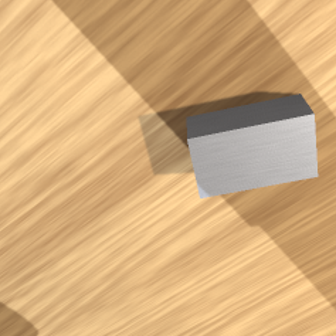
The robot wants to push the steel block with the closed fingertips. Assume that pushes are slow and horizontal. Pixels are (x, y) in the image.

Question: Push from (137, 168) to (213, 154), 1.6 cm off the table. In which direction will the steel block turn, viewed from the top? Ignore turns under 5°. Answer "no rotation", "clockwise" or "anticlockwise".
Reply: no rotation
